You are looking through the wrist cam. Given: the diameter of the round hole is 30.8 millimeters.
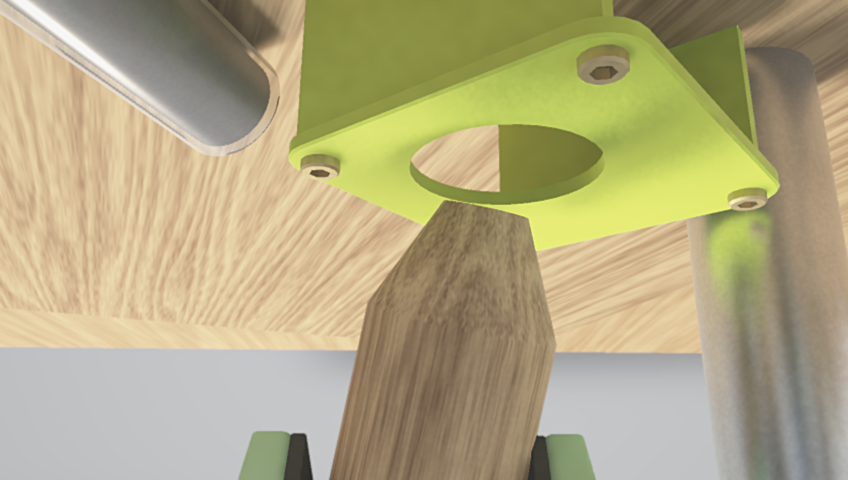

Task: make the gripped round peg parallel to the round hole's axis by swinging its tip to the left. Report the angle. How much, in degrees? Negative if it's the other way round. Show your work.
Tip at (486, 209)
30 mm back along its center line: (445, 397)
If it were straight, that would be at (489, 404)
The difference has a component of 46.8 px to the left
At about 6.69 px/mm, that's 46.8 / 6.69 = 7.0 mm
Its rear end leans asin(7.0 / 30) = 13° that way, so its tip points to the right
So: 13

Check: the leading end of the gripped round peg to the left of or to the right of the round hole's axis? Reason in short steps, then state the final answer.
Tip at (486, 209), round hole at (506, 169)
Gap along the axis ≈ 6.9 mm
Pushed straight in, it lands at (485, 168)
Its miss has a component of 20.9 px to the left
Scale that way ≈ 6.34 px/mm
Offset = 20.9 / 6.34 = 3.3 mm
So: left

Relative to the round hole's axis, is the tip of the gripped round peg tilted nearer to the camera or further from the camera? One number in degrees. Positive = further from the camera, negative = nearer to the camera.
-18
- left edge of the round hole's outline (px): (410, 172)
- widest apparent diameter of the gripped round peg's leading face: 87 px
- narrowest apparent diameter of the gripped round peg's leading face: 5 px
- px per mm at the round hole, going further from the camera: 2.6
